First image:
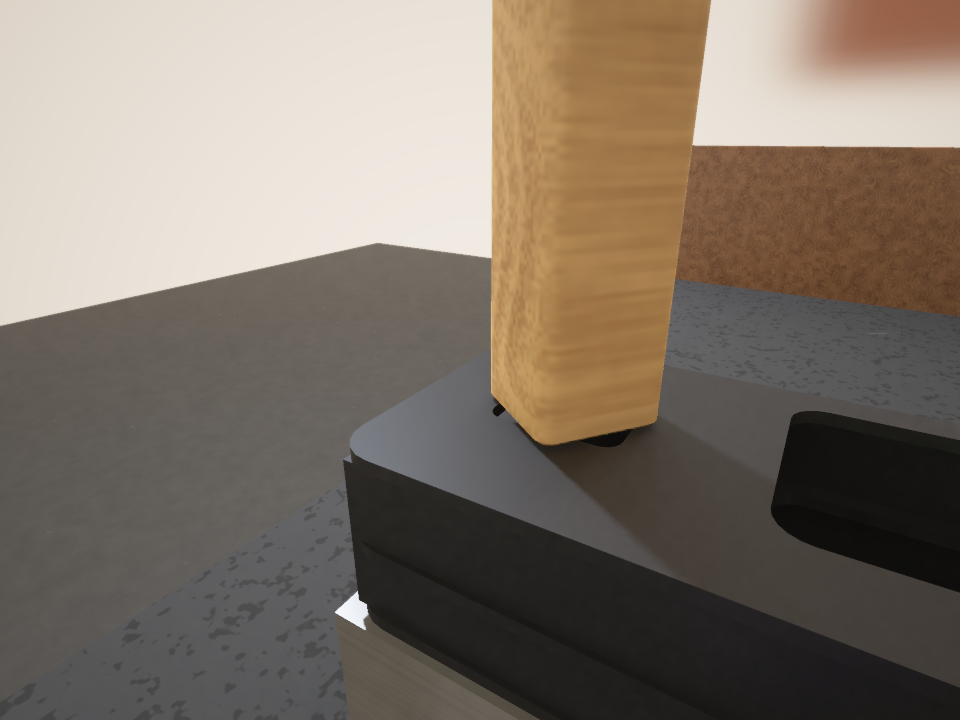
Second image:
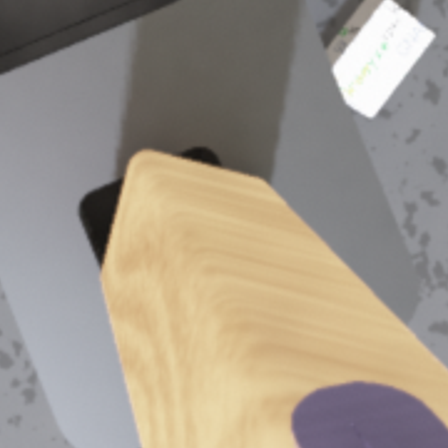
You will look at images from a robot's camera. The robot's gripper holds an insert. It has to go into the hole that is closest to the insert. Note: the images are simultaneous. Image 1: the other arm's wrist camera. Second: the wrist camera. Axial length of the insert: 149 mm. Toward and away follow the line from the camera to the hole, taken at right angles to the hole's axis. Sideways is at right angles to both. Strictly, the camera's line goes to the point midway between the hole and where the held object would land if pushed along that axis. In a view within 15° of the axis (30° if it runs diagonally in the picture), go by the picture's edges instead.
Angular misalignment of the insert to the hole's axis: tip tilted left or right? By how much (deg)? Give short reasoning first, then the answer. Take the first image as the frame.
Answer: Tip at (569, 407)
50 mm back along its center line: (579, 253)
If it were straight, that would be at (579, 253)
The difference has a component of 0.0 px left
At about 3.48 px/mm, that's 0.0 / 3.48 = 0.0 mm
Its back end leans asin(0.0 / 50) = 0° that way
=> 0°
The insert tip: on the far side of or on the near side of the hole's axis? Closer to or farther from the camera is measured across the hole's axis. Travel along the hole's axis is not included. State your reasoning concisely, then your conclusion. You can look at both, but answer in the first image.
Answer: The first image: tip at (569, 407), hole at (575, 404)
The second image: tip at (185, 235), hole at (170, 240)
Let g be the gap along the axis, d the offset away from the first image's camera, and s the offset to the right in the first image
s ≈ -1.7 mm
In the first image it looks -1.1 mm out along the axis: 0.9 g + 0.44 d = -1.1
In the second image it looks 4.4 mm across the axis (right is positive): -0.95 d - 0.3 s = 4.4
Solving: g = 0.8 mm, d = -4.1 mm
=> Near side
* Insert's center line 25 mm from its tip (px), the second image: (207, 274)
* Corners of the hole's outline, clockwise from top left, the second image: (71, 198), (211, 139), (268, 280), (129, 341)
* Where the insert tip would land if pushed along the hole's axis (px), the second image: (184, 234)
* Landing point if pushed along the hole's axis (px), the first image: (569, 409)
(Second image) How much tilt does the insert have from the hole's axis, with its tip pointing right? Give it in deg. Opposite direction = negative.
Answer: 0
